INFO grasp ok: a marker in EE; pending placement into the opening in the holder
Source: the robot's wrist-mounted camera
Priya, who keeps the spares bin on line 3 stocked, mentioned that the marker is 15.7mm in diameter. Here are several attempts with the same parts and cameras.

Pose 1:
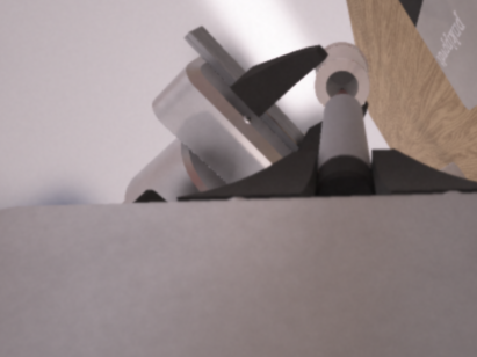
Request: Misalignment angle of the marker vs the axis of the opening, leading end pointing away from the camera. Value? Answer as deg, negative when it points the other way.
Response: 0
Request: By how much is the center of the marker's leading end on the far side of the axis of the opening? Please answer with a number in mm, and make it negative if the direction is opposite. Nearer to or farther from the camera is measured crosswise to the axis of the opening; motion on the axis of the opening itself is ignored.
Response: 0.0
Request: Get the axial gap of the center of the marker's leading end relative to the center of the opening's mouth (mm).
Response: 4.7 mm

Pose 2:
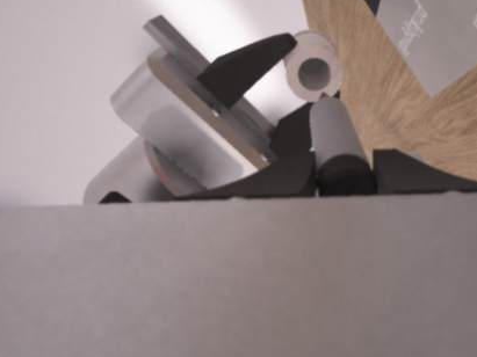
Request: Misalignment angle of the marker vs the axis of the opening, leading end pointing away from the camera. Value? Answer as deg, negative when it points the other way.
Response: +2
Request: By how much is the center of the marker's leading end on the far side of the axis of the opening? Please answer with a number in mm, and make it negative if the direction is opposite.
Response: +8.5
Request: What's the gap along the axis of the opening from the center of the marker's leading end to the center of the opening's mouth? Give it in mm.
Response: Unclear from nearly end-on: about 2 to 23 mm. A side view would settle it.
